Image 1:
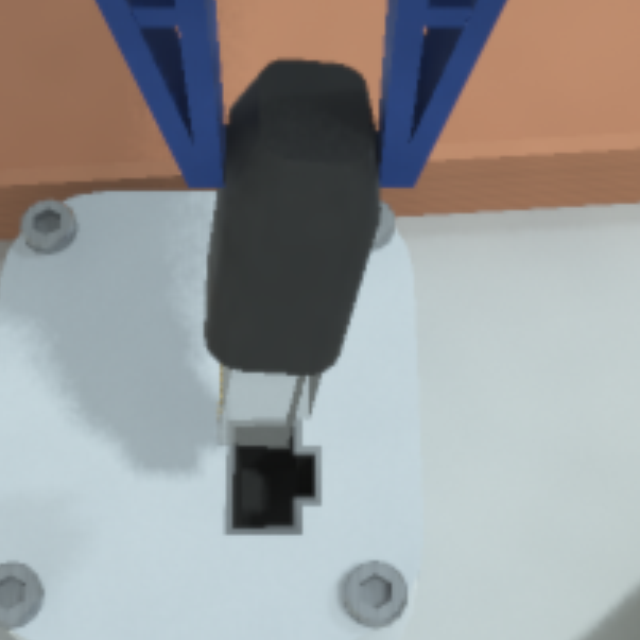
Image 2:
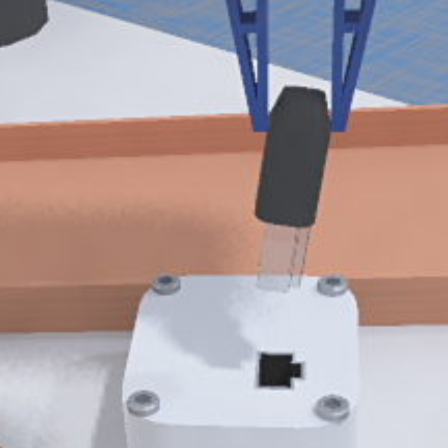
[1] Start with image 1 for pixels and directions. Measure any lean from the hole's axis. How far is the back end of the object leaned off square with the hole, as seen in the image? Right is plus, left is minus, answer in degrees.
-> 11°
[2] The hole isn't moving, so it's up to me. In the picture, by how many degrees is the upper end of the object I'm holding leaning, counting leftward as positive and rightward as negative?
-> -11°
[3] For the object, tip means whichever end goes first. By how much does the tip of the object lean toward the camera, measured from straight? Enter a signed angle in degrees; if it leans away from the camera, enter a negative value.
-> 9°
